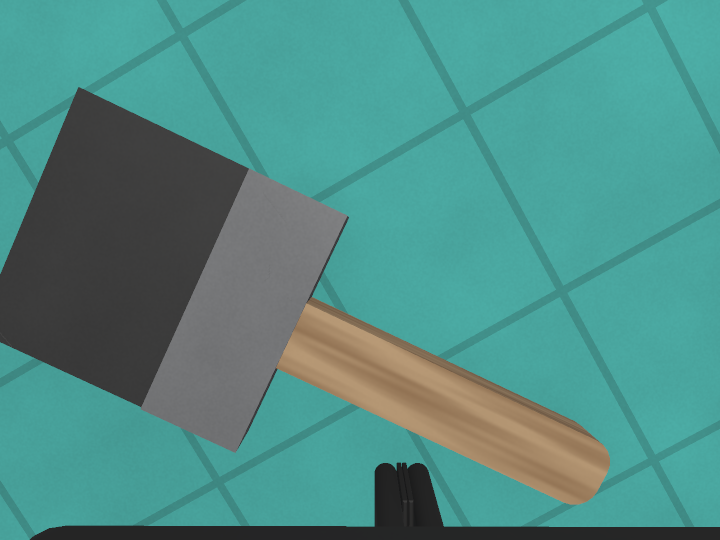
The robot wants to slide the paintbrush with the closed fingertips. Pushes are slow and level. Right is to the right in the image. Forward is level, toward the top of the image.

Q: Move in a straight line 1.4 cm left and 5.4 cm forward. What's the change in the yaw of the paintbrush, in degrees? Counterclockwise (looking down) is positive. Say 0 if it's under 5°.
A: 28

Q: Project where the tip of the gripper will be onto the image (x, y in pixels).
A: [348, 291]

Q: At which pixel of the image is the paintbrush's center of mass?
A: [257, 313]
